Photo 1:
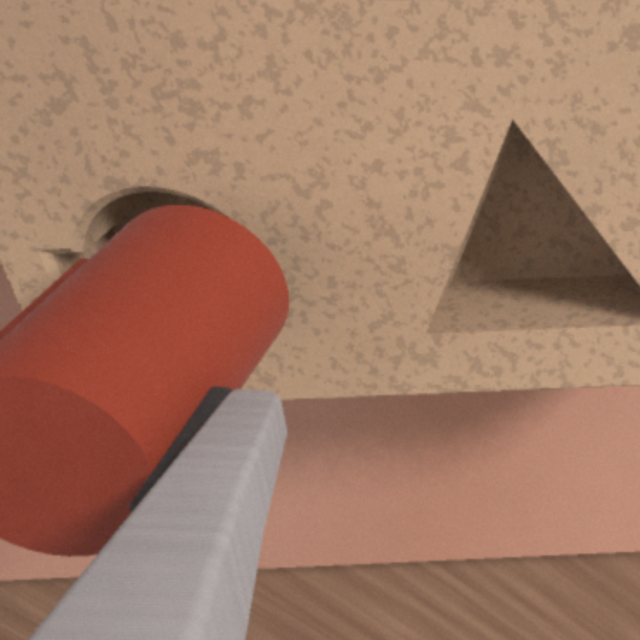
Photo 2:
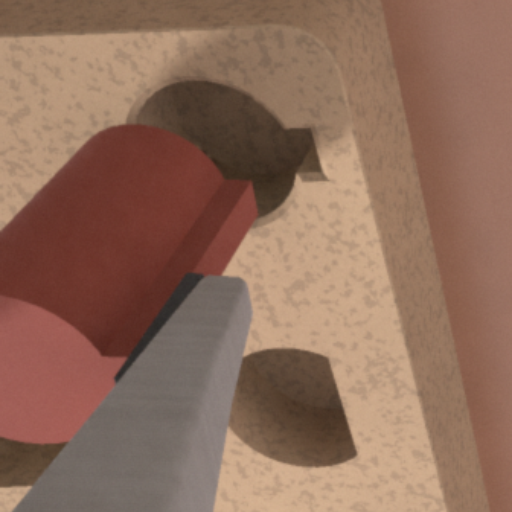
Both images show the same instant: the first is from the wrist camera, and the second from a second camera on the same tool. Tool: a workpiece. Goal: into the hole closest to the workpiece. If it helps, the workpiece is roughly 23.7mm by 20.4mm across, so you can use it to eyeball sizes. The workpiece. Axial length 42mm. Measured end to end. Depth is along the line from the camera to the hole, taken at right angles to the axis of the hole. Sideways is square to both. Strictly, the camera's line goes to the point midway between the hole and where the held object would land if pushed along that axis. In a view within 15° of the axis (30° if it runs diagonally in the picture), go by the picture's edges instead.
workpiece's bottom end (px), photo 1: x=202, y=284
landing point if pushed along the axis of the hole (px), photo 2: x=172, y=170
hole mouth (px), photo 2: x=214, y=157
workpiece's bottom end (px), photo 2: x=154, y=192

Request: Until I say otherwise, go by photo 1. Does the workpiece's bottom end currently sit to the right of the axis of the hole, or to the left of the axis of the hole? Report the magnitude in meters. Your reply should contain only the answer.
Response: 0.0029 m right

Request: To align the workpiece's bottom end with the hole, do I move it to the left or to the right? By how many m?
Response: 0.0029 m left
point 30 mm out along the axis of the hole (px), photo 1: x=66, y=393

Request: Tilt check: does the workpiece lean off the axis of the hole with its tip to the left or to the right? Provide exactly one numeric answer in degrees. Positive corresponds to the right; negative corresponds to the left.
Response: 0

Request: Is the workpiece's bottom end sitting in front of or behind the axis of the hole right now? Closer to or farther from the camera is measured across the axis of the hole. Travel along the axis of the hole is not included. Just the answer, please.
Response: in front
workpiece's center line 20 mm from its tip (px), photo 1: x=135, y=362

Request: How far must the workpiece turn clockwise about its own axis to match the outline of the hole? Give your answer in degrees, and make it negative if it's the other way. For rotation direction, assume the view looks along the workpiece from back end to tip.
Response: -6

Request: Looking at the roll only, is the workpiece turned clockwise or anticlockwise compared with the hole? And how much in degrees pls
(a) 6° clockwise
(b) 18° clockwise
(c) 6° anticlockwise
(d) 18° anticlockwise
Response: a
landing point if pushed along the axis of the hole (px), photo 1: x=221, y=262
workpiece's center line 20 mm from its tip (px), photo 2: x=95, y=267
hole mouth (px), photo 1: x=173, y=277
